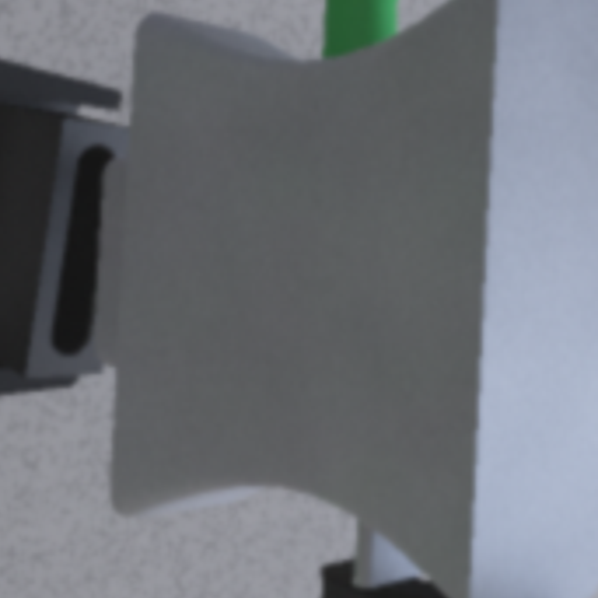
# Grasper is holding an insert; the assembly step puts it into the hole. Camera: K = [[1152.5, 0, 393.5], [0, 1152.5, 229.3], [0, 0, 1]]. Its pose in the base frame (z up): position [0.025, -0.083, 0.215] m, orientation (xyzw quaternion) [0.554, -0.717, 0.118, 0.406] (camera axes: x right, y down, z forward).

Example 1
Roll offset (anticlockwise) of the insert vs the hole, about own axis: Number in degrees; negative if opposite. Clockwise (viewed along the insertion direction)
0
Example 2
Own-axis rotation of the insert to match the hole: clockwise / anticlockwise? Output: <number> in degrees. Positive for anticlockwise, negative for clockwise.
0
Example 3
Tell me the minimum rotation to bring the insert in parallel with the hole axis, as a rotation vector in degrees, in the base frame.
[-4, -9, 0]
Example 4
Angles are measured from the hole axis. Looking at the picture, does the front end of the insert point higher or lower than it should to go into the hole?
lower
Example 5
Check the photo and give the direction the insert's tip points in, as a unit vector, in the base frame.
[-0.24, 0.10, -0.97]
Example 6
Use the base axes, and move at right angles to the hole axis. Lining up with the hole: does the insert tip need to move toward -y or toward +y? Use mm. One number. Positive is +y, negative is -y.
0.0
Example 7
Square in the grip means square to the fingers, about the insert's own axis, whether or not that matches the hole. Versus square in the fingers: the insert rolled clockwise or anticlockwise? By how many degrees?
0°
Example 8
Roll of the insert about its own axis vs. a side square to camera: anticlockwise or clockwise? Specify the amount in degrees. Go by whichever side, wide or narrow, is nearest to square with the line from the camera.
1° anticlockwise
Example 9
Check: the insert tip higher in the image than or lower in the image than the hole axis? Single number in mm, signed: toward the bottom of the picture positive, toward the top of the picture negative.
-0.2
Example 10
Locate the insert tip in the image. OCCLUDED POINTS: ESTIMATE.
(113, 260)
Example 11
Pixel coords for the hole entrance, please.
(84, 251)
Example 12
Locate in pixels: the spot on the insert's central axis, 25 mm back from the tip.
(250, 269)
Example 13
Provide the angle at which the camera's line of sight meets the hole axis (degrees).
34
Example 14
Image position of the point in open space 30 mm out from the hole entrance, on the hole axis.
(235, 307)
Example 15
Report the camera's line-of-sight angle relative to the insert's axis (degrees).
34
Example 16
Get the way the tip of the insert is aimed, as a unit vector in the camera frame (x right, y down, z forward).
[-0.74, -0.02, 0.67]
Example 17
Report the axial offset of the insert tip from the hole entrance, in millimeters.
6.8
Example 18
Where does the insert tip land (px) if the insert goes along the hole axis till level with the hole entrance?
(83, 249)
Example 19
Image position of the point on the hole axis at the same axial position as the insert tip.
(114, 262)
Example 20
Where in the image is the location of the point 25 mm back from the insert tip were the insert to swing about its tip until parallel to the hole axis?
(245, 308)
